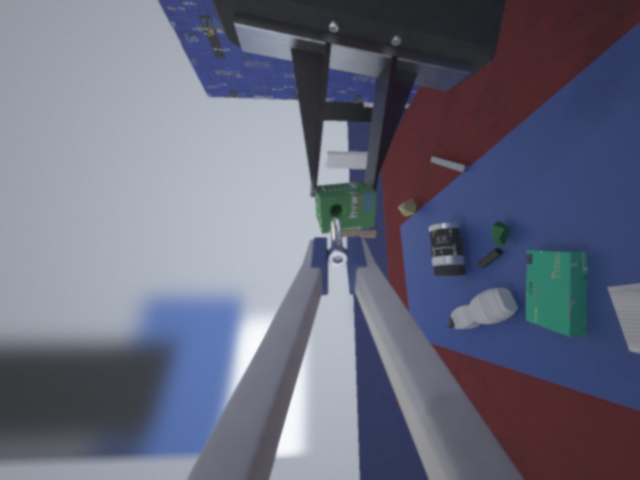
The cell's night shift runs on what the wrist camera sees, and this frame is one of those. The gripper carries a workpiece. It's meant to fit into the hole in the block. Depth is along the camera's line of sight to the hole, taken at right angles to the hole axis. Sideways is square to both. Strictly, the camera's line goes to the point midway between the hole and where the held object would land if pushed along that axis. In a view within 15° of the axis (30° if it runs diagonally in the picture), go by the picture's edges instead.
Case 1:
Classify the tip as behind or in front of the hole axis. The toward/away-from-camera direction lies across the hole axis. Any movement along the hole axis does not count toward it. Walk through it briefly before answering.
Tip at (335, 222), hole at (337, 211)
Gap along the axis ≈ 1.3 mm
Pushed straight in, it lands at (335, 221)
Its miss has a component of 8.2 px away from the viewer
Scale that way ≈ 1.53 px/mm
Offset = 8.2 / 1.53 = 5.4 mm
Answer: behind

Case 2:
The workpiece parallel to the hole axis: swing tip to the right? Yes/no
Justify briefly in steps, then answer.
Tip at (335, 222)
30 mm back along its center line: (337, 252)
If it were straight, that would be at (349, 250)
The difference has a component of 11.9 px to the left
At about 2.14 px/mm, that's 11.9 / 2.14 = 5.6 mm
Its tail end leans asin(5.6 / 30) = 11° that way, so its tip points to the right
Answer: no

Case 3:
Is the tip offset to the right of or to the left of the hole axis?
left
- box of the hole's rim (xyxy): [331, 205, 343, 216]
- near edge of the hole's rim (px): (334, 206)
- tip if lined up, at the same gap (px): (337, 212)
